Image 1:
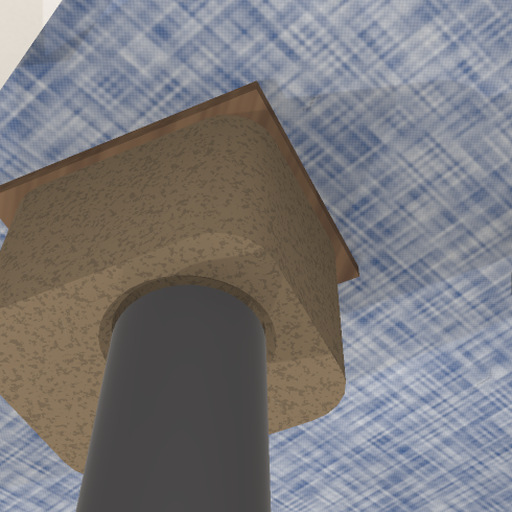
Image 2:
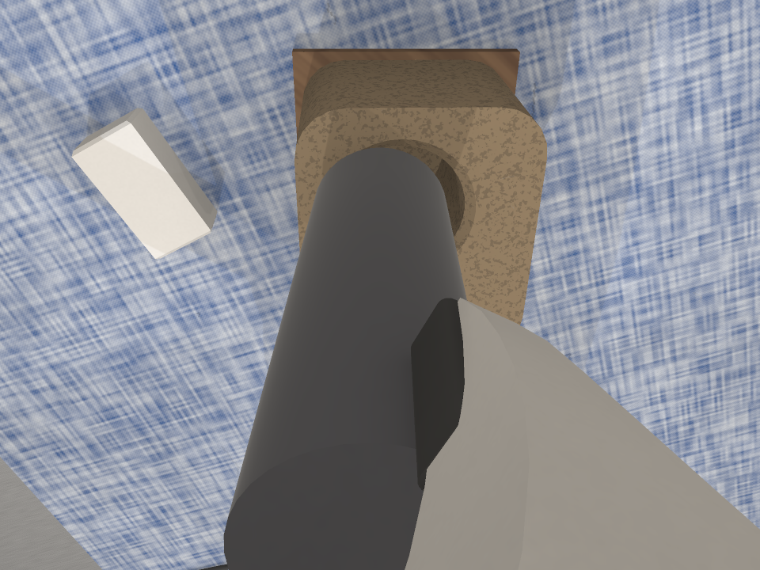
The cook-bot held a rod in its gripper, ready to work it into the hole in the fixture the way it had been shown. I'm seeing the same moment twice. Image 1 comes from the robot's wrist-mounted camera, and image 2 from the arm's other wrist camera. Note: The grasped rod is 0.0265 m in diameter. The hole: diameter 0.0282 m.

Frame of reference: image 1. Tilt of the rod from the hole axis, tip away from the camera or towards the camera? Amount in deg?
5° away
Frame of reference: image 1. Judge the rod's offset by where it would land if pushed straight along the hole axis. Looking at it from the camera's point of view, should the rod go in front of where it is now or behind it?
behind
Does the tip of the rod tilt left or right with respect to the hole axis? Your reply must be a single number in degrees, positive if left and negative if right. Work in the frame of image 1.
1
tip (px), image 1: (189, 346)
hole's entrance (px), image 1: (188, 341)
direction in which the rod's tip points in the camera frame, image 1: [-0.07, -0.46, 0.88]
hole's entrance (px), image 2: (399, 212)
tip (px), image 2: (380, 212)
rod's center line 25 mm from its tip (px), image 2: (378, 269)
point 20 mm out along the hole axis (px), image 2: (408, 260)
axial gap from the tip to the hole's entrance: 6.5 mm
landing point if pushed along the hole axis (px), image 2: (378, 198)
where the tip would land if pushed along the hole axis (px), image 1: (192, 319)
